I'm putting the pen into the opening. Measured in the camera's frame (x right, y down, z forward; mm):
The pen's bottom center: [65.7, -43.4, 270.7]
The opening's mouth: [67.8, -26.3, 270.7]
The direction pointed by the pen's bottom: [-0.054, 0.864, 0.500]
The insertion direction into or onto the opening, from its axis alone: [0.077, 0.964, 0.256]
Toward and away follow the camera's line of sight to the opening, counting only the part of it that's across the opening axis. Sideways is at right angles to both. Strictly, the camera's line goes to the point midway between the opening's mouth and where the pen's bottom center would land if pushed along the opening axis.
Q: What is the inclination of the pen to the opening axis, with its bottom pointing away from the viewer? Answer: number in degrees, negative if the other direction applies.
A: 13.2
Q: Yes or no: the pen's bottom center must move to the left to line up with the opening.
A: no
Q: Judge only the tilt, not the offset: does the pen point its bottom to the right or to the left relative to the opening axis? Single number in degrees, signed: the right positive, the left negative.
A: -10.6
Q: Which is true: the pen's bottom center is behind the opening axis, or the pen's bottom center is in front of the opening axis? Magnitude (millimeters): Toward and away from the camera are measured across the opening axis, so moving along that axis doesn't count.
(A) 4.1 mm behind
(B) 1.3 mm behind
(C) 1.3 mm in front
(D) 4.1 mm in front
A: A
